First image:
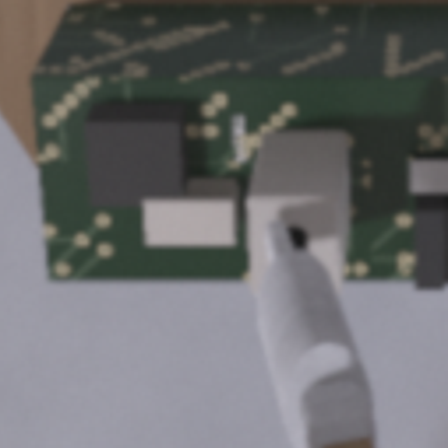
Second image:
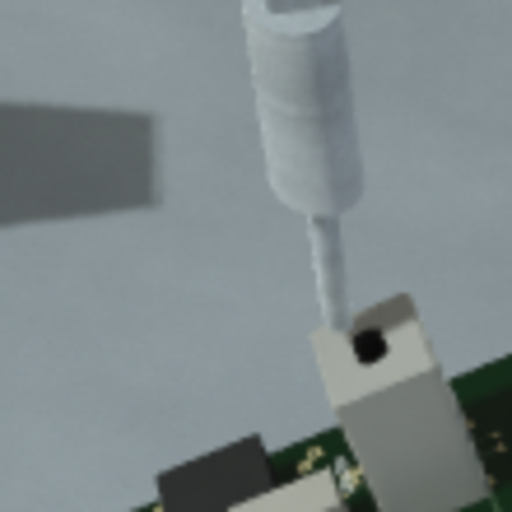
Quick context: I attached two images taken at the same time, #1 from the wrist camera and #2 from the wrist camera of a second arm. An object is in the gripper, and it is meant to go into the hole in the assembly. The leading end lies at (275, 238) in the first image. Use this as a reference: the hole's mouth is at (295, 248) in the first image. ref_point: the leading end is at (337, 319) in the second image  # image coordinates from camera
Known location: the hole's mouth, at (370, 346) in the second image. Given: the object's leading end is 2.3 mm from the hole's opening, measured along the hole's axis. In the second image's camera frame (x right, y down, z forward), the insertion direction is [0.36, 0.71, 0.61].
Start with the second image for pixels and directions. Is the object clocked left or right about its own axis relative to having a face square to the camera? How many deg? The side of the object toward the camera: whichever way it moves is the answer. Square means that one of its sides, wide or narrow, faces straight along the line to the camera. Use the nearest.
Hard to tell from this view: somewhere between 0° and 36° right. A closer look or another angle would help.

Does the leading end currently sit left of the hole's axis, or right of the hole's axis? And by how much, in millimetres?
left, 1.7 mm

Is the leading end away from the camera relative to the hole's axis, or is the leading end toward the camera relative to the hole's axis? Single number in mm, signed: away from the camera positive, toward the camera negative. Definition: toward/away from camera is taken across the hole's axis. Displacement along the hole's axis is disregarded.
2.6

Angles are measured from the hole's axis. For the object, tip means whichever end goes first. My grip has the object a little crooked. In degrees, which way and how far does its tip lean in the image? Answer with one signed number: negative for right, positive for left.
14°

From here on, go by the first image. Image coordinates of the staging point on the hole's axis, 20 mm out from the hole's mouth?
(279, 349)

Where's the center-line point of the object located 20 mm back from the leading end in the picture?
(306, 336)

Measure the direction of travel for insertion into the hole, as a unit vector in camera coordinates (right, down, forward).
[0.00, -0.35, 0.94]

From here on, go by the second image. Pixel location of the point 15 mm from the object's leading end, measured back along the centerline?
(316, 176)

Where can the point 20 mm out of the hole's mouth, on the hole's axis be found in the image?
(291, 171)

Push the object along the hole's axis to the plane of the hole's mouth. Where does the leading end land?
(346, 339)

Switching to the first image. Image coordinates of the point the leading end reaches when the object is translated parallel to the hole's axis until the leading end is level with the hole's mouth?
(277, 228)
